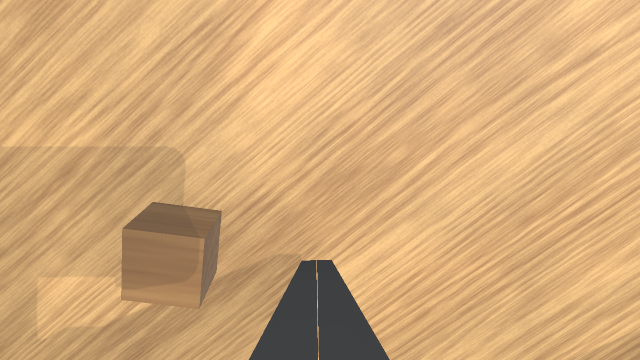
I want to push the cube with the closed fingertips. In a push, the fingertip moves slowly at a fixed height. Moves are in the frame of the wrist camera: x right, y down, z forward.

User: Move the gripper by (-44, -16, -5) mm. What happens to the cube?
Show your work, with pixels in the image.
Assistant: The push goes from (317, 278) to (173, 228).
In the image, it goes mostly left.
The center of mass is at (174, 252). Projected to the push's height, it's at (169, 260).
The push's line passes above the center of mass.
Pushing left, above the center of mass, turns it counterclockwise.
Answer: It slides, and turns counterclockwise by about 30° (seen from above).

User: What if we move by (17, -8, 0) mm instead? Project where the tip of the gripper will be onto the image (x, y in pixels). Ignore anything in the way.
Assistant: (370, 253)

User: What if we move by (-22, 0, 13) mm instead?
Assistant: (253, 269)

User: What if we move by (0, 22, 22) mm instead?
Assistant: (317, 322)

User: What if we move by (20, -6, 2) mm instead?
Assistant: (380, 259)
